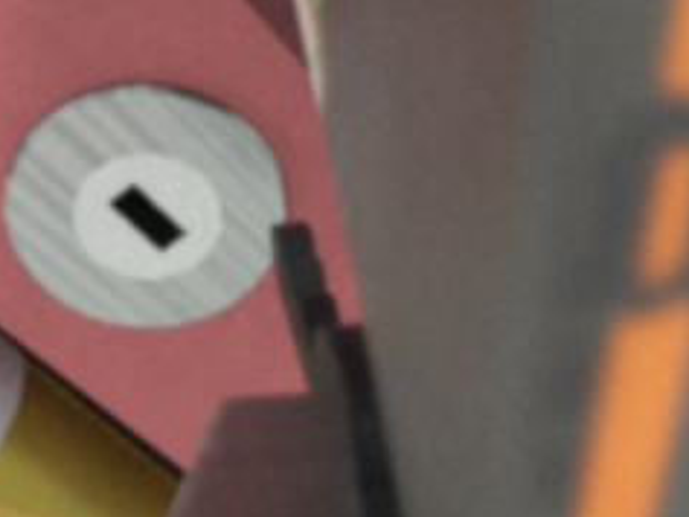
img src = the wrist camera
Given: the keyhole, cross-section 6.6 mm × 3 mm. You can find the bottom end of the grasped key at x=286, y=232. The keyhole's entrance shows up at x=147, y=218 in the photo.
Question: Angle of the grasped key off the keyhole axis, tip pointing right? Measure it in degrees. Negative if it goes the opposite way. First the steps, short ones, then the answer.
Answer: Tip at x=286, y=232
30 mm back along its center line: x=366, y=478
If it were straight, that would be at x=327, y=508
The difference has a component of 39.2 px right
At about 16.84 px/mm, that's 39.2 / 16.84 = 2.3 mm
Its tail end leans asin(2.3 / 30) = 4° that way, so its tip points left
=> -4

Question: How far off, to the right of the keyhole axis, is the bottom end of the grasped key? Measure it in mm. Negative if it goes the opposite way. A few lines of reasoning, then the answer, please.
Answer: Tip at x=286, y=232, keyhole at x=147, y=218
Gap along the axis ≈ 7.0 mm
Pushed straight in, it lands at x=279, y=185
Its miss has a component of 133.7 px right
Scale that way ≈ 12.2 px/mm
Offset = 133.7 / 12.2 = 11.0 mm
=> +11.0

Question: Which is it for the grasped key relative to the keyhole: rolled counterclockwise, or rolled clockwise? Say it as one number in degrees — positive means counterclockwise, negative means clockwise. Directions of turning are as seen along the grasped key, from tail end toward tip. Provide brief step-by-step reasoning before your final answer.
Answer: Across its tip, its midline runs from x=270, y=234 to x=302, y=230
Matched to the keyhole, that would run from x=274, y=242 to x=299, y=222
So it's rolled about 37° clockwise
=> -37

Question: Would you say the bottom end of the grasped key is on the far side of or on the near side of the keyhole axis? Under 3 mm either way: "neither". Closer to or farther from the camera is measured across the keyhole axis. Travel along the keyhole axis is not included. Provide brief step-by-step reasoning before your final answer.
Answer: Tip at x=286, y=232, keyhole at x=147, y=218
Gap along the axis ≈ 7.0 mm
Pushed straight in, it lands at x=279, y=185
Its miss has a component of 24.9 px to the near side
Scale that way ≈ 10.46 px/mm
Offset = 24.9 / 10.46 = 2.4 mm
=> neither
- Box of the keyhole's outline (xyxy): [106, 181, 188, 253]
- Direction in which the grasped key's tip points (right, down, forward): [-0.18, -0.57, 0.80]
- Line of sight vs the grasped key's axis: 30 deg
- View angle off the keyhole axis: 32 deg
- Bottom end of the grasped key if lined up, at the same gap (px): x=147, y=266
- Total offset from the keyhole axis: 11.2 mm
